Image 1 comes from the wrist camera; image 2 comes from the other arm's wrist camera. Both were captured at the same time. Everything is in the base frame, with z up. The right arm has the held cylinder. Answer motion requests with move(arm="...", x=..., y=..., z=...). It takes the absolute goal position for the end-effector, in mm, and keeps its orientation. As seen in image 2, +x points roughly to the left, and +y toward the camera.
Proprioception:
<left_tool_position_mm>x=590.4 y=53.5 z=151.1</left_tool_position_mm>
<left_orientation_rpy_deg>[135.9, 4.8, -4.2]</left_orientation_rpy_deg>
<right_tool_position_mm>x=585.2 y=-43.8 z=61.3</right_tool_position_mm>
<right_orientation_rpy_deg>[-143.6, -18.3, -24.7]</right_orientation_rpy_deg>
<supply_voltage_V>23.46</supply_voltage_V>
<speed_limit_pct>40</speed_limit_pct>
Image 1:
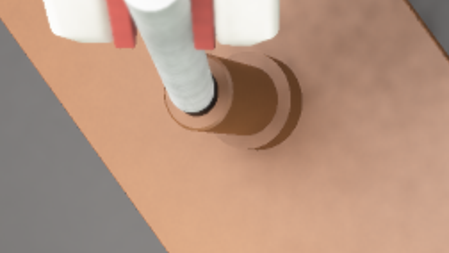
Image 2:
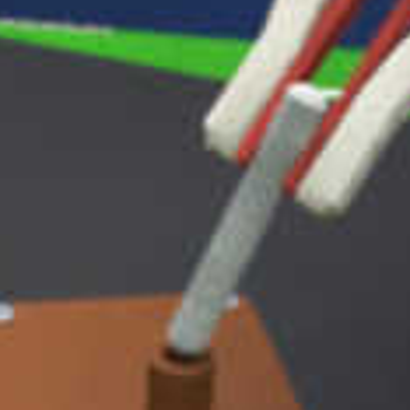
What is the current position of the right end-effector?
x=585.2 y=-43.8 z=61.3
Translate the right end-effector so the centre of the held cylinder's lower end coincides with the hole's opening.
move(arm="right", x=585.3, y=-43.8, z=59.5)
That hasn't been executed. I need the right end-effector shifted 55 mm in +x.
move(arm="right", x=640.2, y=-43.8, z=61.3)
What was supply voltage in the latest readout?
23.46 V
